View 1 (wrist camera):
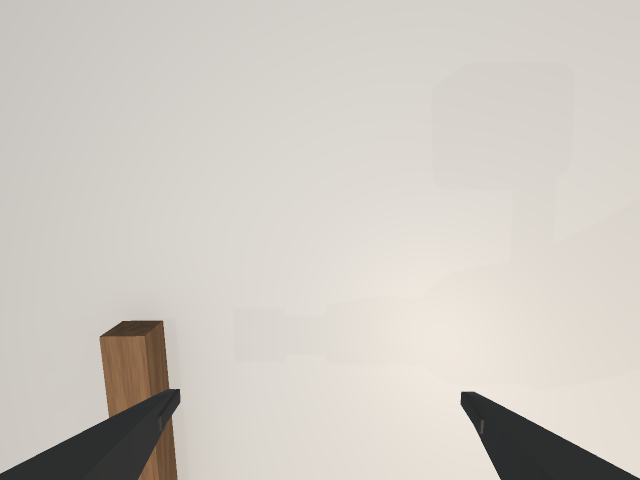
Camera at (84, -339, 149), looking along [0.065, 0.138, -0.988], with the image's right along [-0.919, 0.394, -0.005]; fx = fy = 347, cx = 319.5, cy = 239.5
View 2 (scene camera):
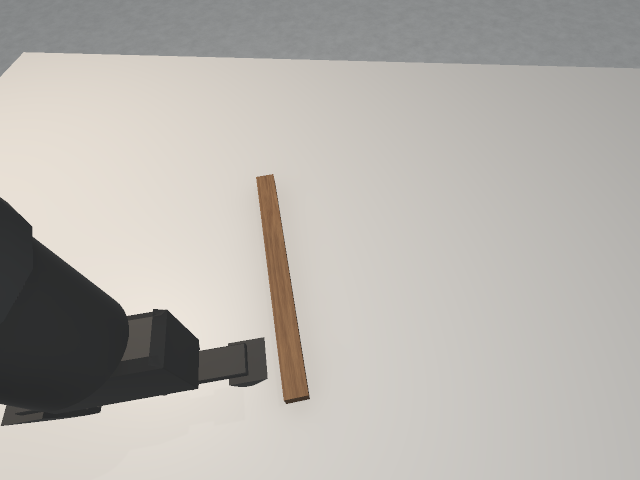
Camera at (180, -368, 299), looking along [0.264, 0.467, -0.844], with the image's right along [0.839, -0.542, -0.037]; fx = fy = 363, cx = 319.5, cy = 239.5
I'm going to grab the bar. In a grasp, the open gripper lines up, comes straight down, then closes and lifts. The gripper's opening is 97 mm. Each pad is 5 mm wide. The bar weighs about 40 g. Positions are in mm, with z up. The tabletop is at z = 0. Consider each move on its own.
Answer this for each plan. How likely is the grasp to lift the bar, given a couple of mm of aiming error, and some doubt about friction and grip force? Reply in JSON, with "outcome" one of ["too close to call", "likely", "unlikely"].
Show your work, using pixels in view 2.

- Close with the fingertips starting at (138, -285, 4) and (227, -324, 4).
Open fingertips: (228, 397) and (353, 375)
Their height above the table: 4 mm
Way in: clear.
The fingers overlap it by 13 mm from their tips.
Width at the pads: 17 mm
Once gripped, the pads press on it head-on.
Weight: about 40 g
Center of mass: (278, 270), 99 mm horizontally from the middle of where it's gripped
The pads can hold that.
Answer: {"outcome": "likely"}

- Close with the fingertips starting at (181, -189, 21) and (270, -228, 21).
Open fingertips: (221, 266) and (330, 248)
Their height above the table: 21 mm
Way in: clear.
Between the pads: nothing. They close 5 mm short of it.
Answer: {"outcome": "unlikely"}
